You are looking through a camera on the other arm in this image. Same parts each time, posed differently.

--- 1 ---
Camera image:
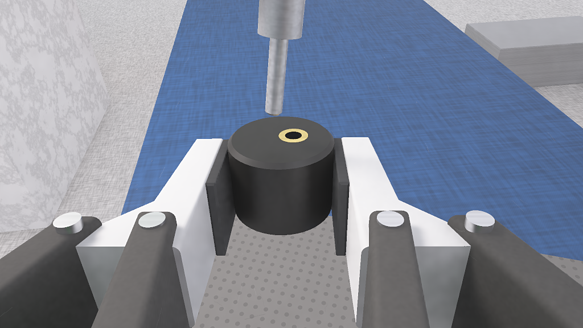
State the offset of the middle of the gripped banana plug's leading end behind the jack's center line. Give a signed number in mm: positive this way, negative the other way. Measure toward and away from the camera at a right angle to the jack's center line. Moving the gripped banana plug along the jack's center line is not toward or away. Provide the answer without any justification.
-2.6
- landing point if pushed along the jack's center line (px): (274, 141)

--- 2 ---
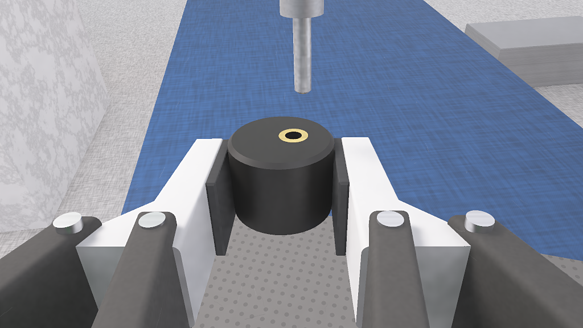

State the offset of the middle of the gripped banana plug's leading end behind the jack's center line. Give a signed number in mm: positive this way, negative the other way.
1.9
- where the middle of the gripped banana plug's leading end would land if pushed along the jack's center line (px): (303, 131)
